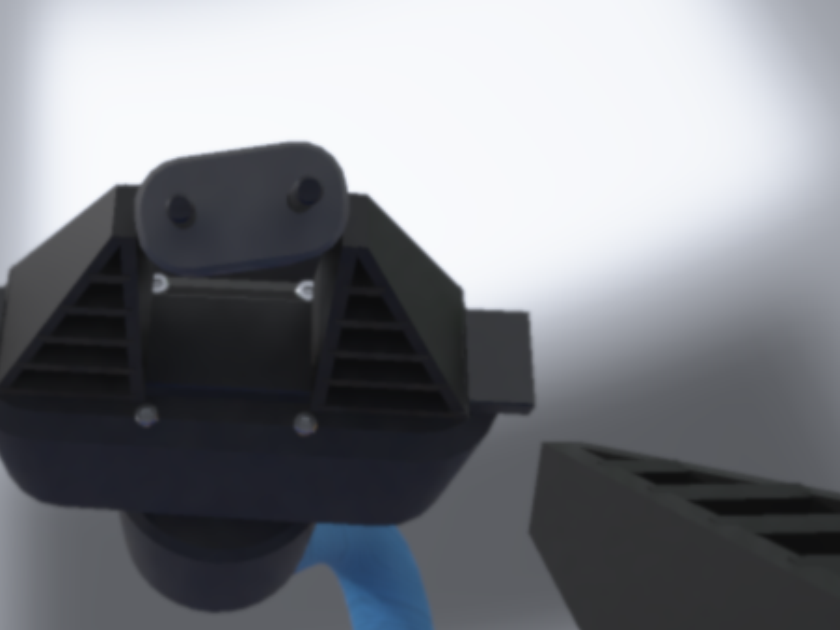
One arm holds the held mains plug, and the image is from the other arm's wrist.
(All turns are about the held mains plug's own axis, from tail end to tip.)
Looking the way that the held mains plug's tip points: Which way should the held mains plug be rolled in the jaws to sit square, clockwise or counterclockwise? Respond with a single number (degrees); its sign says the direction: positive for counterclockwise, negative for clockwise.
10
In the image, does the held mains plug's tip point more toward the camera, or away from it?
toward
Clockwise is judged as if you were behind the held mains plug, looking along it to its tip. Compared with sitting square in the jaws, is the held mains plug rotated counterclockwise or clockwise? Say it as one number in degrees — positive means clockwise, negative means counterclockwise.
10
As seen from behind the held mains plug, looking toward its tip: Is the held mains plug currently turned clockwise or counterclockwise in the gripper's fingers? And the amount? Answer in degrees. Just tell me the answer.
10° clockwise
